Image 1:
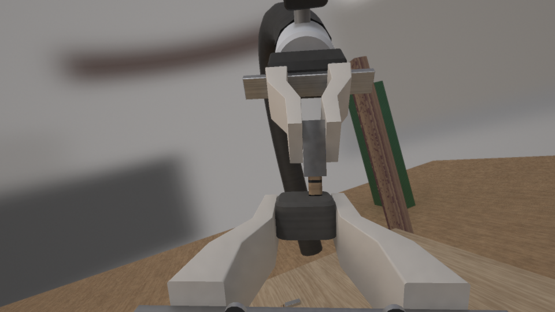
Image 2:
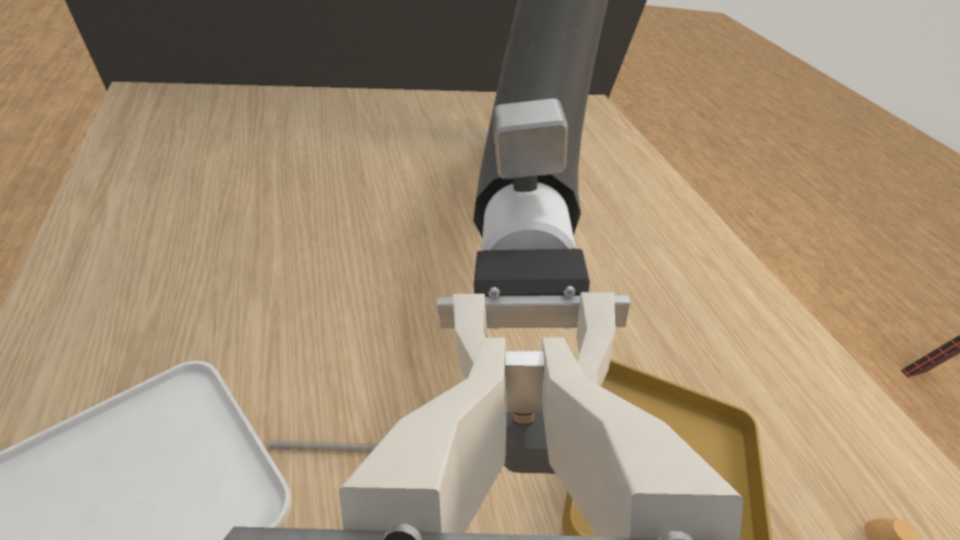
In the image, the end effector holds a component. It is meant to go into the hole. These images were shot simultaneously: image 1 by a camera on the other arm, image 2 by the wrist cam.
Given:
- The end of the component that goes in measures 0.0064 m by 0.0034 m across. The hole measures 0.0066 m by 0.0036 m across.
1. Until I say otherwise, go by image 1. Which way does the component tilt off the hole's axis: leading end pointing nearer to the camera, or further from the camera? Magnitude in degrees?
0°
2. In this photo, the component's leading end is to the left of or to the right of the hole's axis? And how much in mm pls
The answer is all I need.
0 mm
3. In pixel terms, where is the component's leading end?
(315, 194)
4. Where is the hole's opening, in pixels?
(315, 195)
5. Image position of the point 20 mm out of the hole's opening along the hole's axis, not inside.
(314, 153)
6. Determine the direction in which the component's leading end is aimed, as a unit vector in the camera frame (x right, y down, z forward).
[0.04, 1.00, 0.08]
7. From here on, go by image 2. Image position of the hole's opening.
(523, 419)
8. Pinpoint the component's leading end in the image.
(523, 418)
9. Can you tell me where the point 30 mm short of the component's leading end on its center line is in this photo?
(524, 367)
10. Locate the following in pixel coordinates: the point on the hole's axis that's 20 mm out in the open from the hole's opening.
(523, 387)
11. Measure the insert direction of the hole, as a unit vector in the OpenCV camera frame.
[0.06, 0.71, 0.71]
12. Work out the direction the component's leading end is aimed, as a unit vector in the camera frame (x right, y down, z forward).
[0.06, 0.71, 0.70]
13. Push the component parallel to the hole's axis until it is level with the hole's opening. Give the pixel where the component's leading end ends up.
(523, 419)
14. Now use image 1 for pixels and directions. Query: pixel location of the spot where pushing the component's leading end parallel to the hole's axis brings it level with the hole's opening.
(315, 195)
